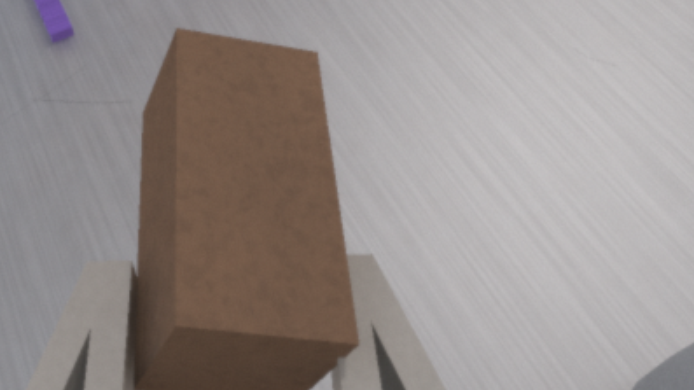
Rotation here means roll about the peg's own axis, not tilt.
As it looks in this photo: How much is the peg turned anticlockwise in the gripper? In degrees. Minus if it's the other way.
-19.6

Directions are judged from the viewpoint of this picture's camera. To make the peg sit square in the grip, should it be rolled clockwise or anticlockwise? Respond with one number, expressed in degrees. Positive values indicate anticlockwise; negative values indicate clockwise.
19.6
